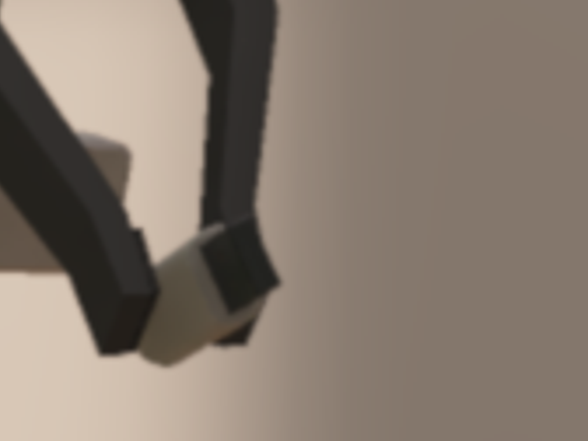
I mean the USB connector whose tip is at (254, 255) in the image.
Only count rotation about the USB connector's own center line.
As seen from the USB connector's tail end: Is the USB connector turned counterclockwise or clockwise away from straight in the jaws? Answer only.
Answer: Clockwise

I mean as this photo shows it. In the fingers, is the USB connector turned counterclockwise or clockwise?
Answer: Counterclockwise

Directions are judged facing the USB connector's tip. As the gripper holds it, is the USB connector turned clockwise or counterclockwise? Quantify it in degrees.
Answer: Counterclockwise, 22°
